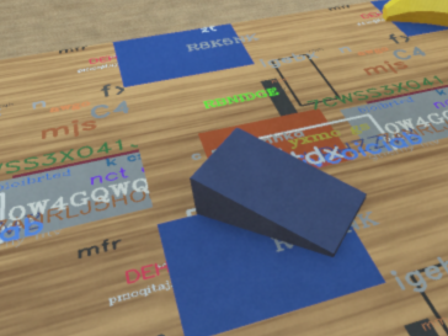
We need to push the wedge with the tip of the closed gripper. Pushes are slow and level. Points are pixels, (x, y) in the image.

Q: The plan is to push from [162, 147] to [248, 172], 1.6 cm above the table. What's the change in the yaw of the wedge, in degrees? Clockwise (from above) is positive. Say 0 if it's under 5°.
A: 0
